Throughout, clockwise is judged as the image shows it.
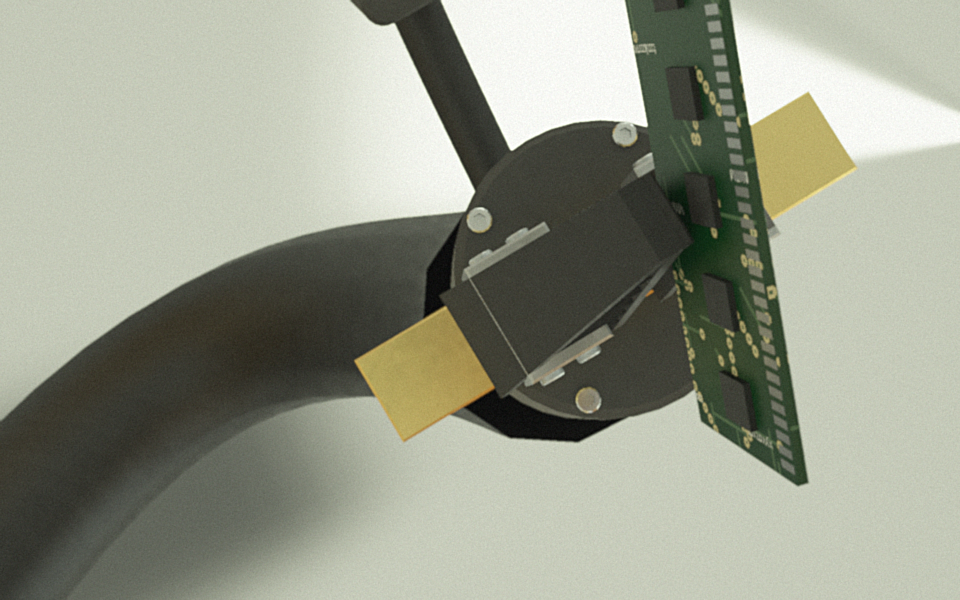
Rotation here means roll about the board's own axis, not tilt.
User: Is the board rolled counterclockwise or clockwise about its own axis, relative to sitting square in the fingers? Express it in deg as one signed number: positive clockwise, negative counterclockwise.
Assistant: +17
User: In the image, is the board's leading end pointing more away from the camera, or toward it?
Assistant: Toward
